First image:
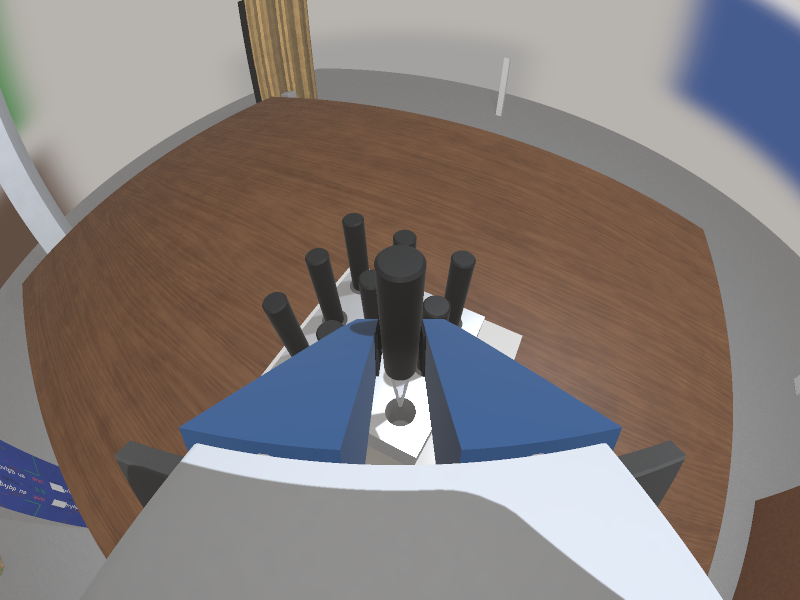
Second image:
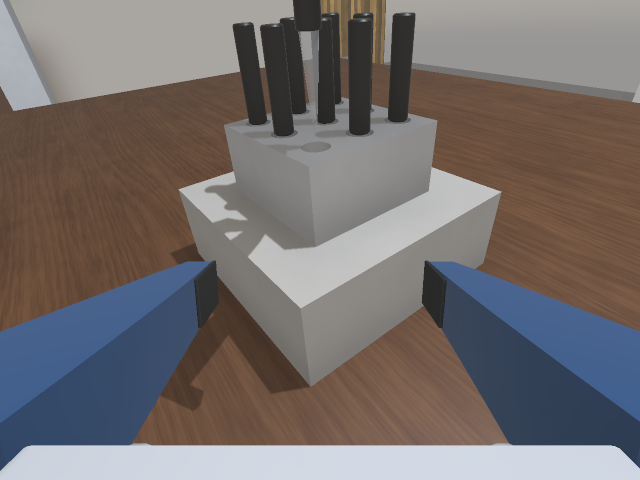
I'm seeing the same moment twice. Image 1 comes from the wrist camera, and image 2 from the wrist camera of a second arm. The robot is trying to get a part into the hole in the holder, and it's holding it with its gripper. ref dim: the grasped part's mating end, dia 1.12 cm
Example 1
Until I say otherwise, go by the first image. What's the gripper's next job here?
It's lined up and straight, so guide it straight in.
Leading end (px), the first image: (400,405)
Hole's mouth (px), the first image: (400,411)
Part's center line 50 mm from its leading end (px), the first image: (400,371)
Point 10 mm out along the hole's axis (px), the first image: (400,406)
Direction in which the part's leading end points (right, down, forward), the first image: [0.00, 0.60, 0.80]
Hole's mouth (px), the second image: (315,146)
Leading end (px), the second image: (315,132)
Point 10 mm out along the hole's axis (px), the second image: (314,131)
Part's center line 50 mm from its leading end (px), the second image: (309,40)
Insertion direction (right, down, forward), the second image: [0.06, 0.82, 0.57]
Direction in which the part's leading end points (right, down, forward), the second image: [0.06, 0.82, 0.57]
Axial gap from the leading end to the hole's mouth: 9.1 mm
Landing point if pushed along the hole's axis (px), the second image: (316,146)
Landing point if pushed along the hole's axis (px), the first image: (400,409)
